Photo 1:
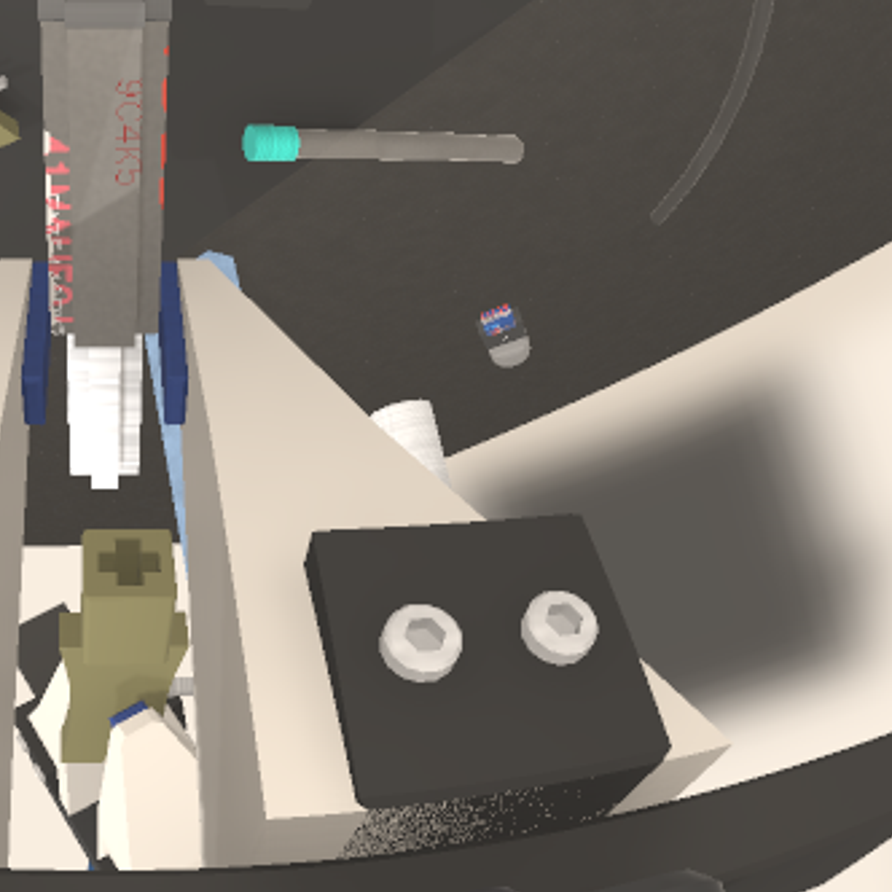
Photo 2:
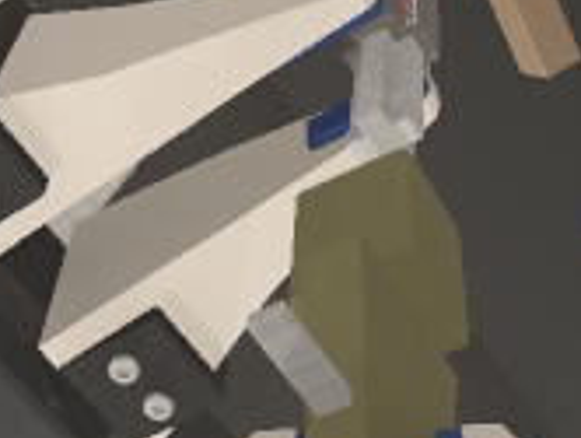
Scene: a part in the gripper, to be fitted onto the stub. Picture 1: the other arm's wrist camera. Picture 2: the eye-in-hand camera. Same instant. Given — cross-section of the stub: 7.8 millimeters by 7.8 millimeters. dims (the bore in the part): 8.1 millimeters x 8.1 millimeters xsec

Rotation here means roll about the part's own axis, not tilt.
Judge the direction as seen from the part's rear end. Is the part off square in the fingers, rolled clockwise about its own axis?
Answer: No

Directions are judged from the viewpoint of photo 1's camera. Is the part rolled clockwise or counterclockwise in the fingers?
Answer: Clockwise
